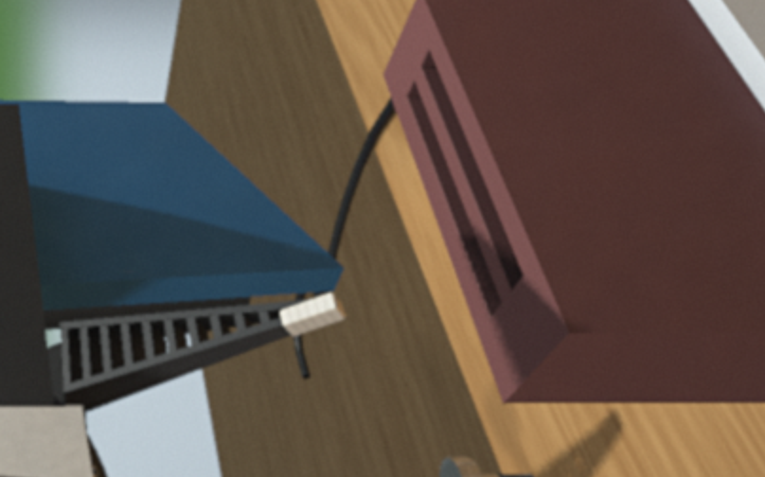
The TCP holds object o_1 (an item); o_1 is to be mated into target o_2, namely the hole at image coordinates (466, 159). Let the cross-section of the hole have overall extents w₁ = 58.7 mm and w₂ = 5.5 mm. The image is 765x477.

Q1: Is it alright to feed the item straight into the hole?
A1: Not yet. Swing the item's rear end 22.8 deg farther from the camera, pivoting on its leading end. Roll it 21.0 deg clockwise, as seen from its rear end. Move the item 4.2 mm up in the image and 24.6 mm farther from the camera. Then slide it straight in.
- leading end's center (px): (239, 184)
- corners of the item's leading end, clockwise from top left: (166, 102), (345, 267), (335, 290), (160, 121)
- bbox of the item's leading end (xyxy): [160, 102, 345, 290]
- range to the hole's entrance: 22.3 cm
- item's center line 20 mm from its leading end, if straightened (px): (128, 185)
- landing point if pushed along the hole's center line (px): (533, 180)
